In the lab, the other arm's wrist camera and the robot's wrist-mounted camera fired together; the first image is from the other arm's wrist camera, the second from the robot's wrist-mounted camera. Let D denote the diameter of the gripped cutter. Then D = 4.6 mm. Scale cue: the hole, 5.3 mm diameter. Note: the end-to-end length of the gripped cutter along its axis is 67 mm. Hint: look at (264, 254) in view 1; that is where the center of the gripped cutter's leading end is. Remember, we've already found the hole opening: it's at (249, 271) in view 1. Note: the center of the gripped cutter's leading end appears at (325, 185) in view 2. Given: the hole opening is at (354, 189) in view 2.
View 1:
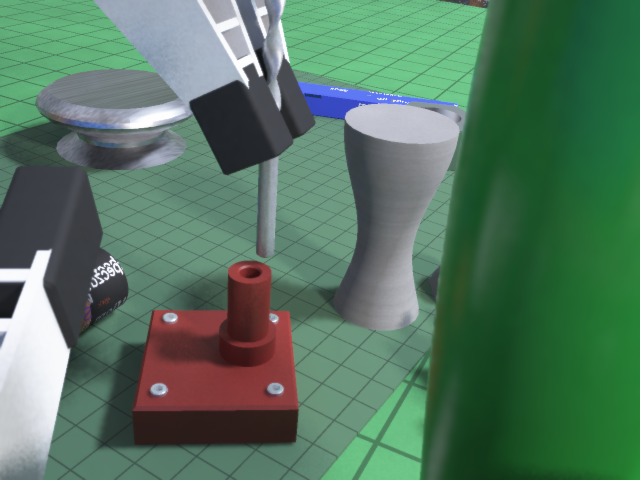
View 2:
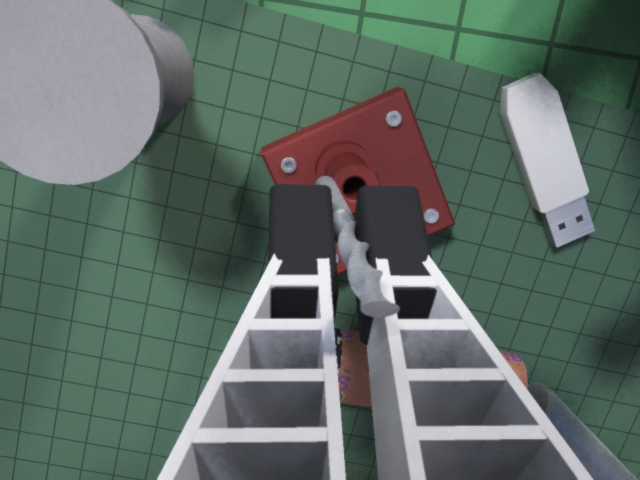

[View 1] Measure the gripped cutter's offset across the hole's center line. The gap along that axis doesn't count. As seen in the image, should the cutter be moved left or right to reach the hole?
Left
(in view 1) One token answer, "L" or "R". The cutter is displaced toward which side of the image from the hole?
R
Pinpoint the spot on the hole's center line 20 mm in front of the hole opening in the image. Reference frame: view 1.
(252, 199)
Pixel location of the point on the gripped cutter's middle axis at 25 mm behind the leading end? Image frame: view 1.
(268, 163)
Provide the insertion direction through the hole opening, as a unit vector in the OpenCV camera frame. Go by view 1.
[-0.08, 0.87, 0.48]
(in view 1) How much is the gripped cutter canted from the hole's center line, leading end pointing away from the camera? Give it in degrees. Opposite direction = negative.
1
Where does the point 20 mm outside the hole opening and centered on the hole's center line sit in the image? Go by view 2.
(367, 211)
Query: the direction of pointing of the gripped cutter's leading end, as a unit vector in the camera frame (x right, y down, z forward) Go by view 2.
[-0.08, -0.30, 0.95]
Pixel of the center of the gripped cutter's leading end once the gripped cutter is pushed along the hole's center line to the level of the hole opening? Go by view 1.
(264, 259)
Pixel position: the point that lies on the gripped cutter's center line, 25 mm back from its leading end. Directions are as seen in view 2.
(338, 215)
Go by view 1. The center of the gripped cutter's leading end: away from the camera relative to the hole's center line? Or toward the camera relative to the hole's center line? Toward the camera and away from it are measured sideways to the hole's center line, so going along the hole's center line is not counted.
away
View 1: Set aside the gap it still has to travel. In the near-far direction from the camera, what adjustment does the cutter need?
Move it nearer the camera.
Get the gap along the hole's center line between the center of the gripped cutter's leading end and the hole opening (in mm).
1.8
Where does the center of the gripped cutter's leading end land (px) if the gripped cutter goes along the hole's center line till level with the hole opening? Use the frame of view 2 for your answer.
(324, 184)
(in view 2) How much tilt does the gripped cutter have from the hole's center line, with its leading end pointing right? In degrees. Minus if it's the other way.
-1
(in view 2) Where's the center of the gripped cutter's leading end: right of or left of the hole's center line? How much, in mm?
6.7 mm left
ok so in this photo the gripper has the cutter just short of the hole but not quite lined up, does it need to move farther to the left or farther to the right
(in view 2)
farther to the right
